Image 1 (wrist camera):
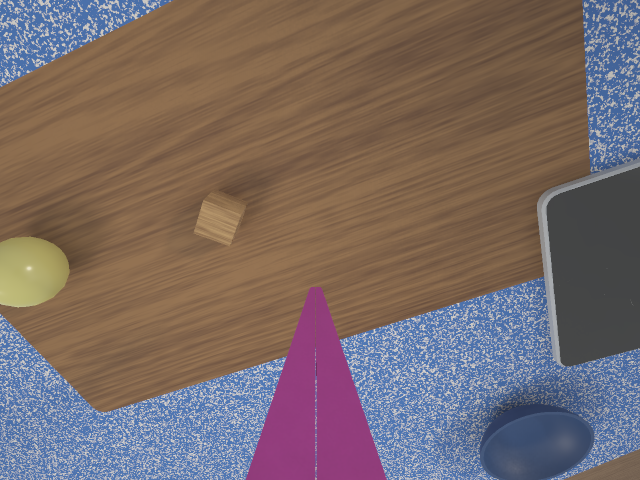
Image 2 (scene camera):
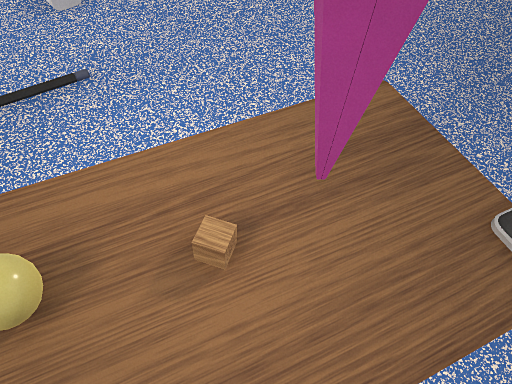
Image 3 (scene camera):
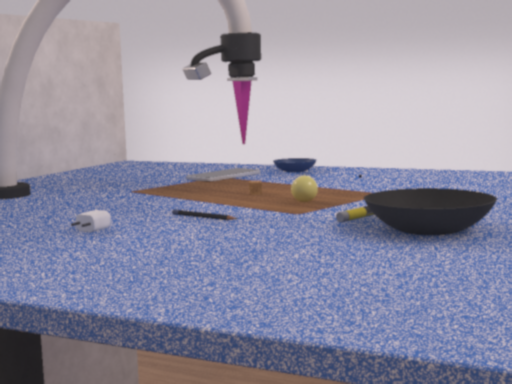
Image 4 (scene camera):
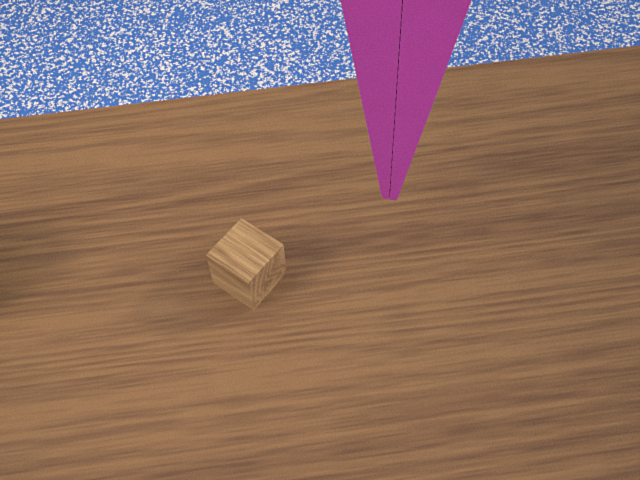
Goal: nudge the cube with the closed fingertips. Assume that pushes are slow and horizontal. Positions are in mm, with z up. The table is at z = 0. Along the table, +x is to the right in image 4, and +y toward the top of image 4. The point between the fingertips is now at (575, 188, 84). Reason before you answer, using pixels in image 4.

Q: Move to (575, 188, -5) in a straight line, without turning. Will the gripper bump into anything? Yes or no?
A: Path of the gripper's tip: (390, 195) to (379, 322)
Height above the table: 84 mm to -5 mm
After 85 mm, a finger hits the table at (384, 321).
Answer: Yes
